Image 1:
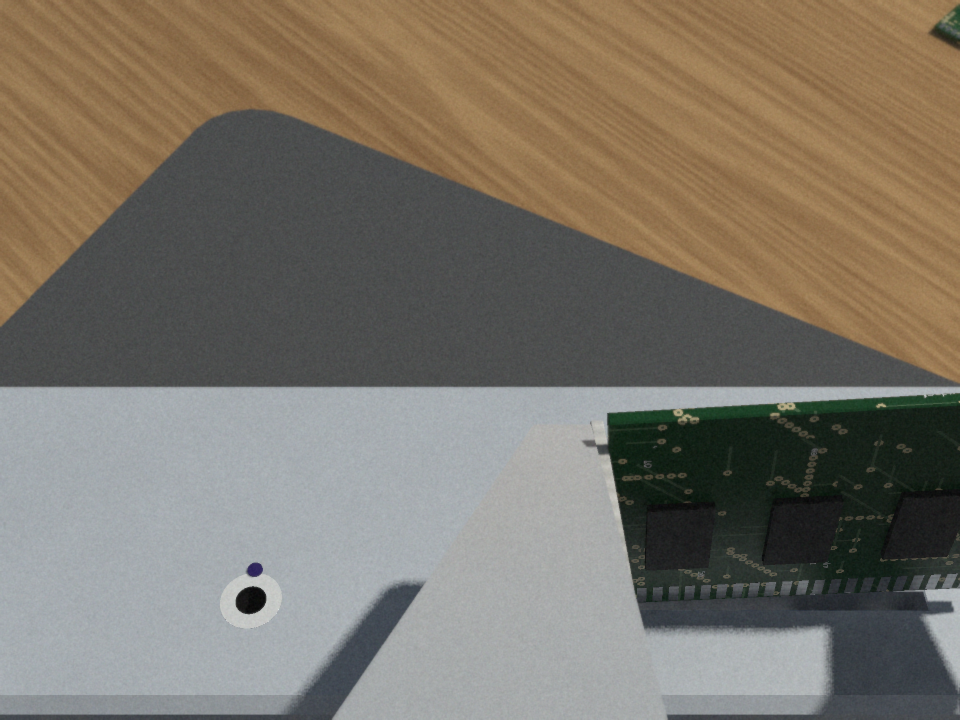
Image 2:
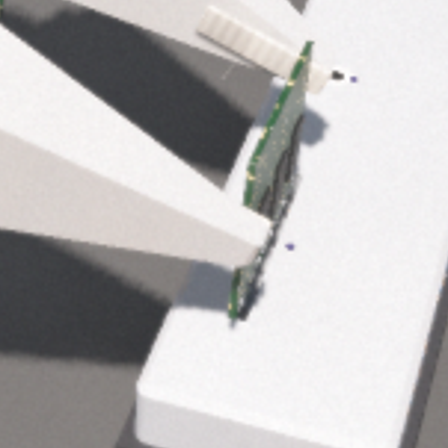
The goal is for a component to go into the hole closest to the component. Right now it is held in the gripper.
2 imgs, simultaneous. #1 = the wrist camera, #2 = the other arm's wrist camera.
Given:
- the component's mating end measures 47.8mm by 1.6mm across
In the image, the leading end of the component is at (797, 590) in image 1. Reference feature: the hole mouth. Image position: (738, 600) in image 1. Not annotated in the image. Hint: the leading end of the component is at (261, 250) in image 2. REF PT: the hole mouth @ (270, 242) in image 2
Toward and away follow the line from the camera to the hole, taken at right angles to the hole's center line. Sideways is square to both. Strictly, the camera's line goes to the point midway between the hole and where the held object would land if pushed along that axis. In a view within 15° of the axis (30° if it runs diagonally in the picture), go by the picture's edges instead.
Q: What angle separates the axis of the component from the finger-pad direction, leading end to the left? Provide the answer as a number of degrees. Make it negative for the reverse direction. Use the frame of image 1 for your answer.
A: -5
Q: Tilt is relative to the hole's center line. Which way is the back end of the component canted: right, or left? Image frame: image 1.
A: It's canted left.
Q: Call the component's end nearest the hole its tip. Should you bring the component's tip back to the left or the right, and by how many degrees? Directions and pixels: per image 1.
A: The left, 5°
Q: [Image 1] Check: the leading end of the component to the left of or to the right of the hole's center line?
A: right
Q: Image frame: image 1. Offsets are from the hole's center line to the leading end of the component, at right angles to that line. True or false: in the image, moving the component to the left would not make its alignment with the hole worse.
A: True
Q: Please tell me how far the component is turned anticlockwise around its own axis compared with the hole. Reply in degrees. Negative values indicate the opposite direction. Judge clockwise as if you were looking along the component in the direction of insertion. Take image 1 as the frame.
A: 0
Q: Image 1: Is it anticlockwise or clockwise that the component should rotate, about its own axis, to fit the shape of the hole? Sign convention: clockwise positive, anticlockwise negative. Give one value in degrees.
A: 0
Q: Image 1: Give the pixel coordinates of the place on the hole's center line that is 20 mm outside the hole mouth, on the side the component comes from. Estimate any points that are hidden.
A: (768, 518)
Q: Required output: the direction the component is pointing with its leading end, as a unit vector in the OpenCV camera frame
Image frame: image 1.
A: [0.09, 0.65, 0.76]
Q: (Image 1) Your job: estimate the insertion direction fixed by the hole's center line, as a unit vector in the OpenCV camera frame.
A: [0.00, 0.64, 0.77]
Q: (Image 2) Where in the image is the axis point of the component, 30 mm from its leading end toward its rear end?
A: (277, 133)
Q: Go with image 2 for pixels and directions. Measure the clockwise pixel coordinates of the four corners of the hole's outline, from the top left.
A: (291, 171), (303, 174), (246, 321), (233, 318)
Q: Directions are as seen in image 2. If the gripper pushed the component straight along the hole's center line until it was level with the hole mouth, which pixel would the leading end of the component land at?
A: (259, 263)
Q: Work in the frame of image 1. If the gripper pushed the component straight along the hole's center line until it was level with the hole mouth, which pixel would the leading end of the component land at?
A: (791, 603)
